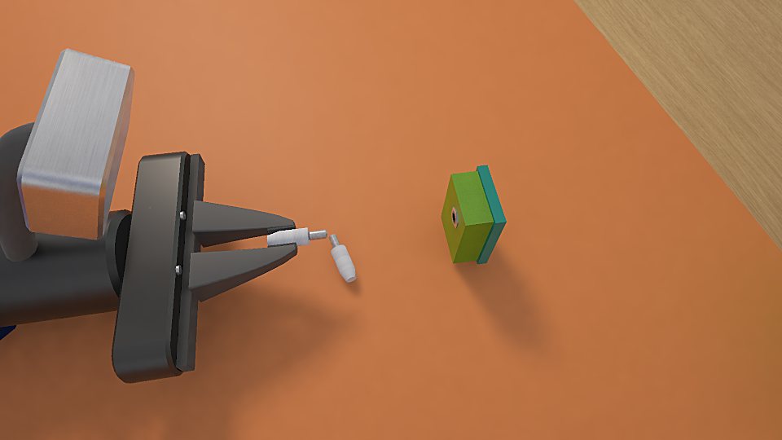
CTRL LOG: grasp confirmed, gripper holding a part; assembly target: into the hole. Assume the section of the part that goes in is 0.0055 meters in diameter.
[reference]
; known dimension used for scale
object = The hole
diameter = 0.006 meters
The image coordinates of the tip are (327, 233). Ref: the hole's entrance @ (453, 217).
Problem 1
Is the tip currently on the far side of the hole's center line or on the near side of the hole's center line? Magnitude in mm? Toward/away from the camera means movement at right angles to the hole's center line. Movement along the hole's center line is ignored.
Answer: Can't tell exactly from this view: somewhere between 4.0 mm to the near side and 7.0 mm to the far side. A closer look or another angle would help.
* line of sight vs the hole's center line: 76°
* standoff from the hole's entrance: 76.9 mm
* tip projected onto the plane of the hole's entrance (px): (453, 217)
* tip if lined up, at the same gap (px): (327, 234)
